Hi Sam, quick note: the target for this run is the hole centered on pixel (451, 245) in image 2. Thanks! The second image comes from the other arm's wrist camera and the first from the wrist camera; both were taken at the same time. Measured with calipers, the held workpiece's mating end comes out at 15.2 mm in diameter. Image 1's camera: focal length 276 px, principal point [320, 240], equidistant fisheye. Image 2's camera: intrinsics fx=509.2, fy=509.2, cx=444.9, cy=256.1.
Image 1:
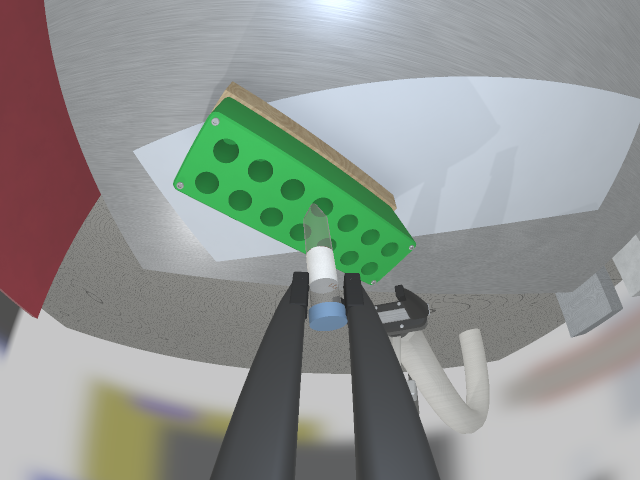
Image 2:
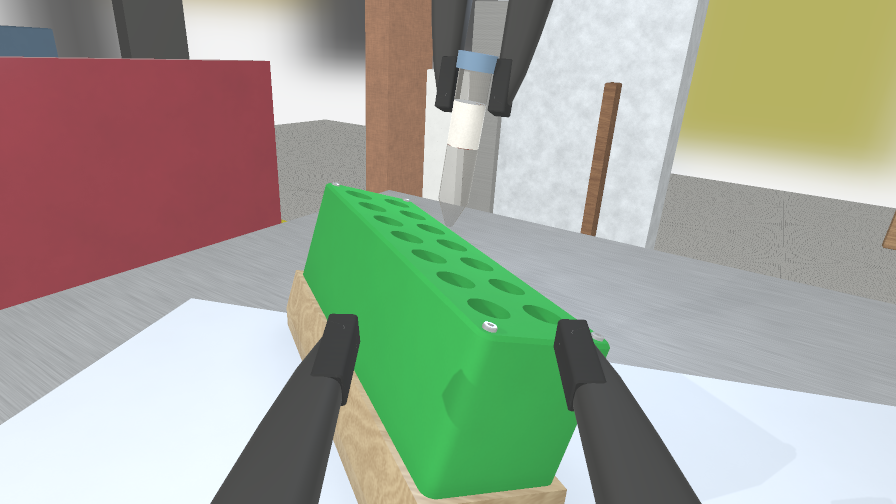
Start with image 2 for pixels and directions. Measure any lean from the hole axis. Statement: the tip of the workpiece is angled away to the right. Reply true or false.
true

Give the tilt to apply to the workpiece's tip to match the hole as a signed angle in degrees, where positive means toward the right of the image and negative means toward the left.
-8°

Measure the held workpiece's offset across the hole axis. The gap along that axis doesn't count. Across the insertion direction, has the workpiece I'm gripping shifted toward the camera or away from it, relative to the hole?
It has shifted away from the camera.

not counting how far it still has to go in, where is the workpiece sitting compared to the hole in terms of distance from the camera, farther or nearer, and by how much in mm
farther, 8.8 mm

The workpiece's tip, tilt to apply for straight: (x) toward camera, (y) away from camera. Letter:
x

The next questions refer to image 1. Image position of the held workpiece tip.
[313, 205]

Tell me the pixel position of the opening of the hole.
[322, 207]

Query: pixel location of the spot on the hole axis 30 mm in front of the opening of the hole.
[331, 232]

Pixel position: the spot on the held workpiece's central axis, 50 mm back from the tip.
[321, 267]

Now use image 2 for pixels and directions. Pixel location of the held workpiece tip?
[448, 225]

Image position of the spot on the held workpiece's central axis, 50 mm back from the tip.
[465, 127]

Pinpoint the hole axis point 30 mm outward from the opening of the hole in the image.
[470, 187]

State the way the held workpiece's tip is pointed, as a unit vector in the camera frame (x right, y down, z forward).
[-0.16, 0.91, 0.39]

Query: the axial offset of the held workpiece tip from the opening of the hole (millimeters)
7.4 mm

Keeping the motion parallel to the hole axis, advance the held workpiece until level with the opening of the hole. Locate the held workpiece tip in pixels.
[444, 238]

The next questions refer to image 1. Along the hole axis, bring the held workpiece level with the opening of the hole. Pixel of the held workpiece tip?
[311, 200]

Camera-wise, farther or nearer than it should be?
Nearer
